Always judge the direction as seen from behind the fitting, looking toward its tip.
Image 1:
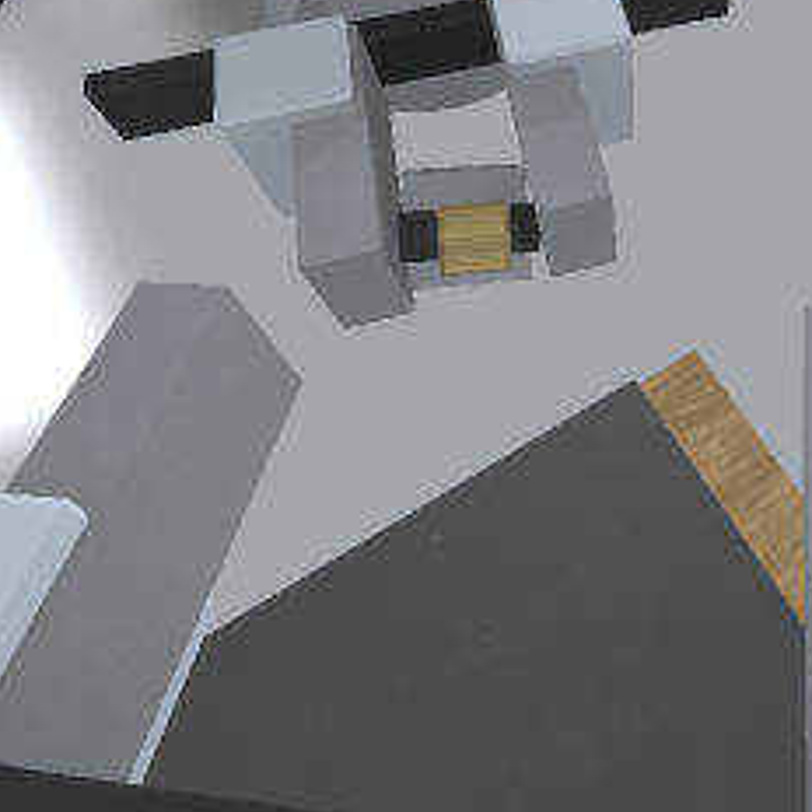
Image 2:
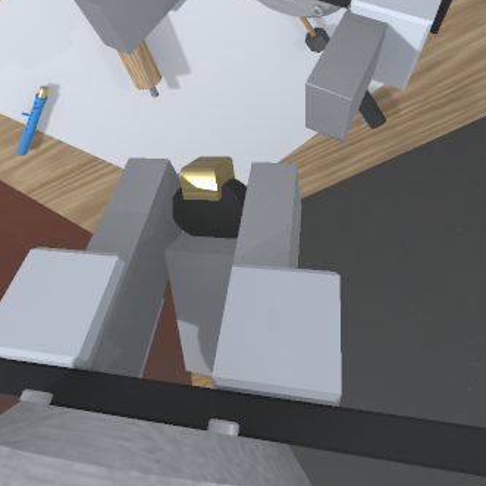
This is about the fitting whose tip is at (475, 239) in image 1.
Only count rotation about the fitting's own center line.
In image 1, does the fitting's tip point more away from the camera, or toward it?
toward

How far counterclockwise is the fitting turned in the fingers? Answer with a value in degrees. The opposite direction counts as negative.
10

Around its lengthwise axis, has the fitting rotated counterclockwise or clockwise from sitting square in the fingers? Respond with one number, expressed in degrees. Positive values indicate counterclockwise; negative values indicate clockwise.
10
